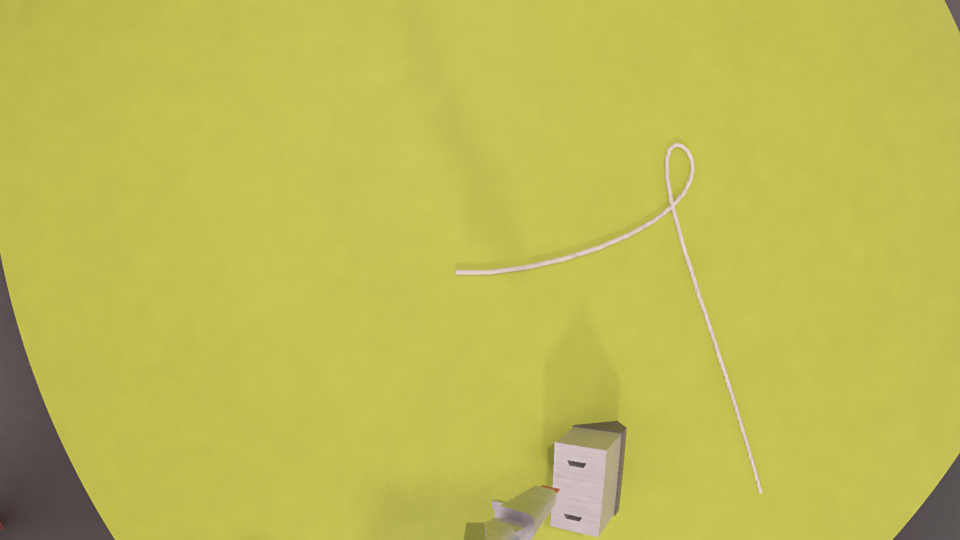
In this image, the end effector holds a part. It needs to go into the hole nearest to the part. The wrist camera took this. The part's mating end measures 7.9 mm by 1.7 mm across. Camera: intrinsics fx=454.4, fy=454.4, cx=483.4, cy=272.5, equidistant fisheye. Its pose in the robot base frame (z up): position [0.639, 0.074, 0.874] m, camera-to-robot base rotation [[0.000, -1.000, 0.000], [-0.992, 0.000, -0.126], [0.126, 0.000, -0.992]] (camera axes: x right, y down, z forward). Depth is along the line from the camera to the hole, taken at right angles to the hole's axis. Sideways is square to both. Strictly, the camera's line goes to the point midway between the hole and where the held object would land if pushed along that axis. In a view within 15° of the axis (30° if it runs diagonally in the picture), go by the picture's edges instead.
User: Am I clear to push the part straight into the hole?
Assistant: Yes. It's lined up and straight, so push it straight in.
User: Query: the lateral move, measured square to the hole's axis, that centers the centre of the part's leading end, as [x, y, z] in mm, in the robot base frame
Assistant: [0.0, 0.0, 0.0]
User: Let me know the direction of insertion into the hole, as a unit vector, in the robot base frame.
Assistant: [0.00, -0.64, -0.77]
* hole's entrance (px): (576, 464)
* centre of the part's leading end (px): (551, 488)
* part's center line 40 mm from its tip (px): (500, 534)
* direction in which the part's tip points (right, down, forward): [0.54, 0.00, 0.84]
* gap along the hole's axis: 27.4 mm
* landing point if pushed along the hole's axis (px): (576, 464)
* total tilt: 0°
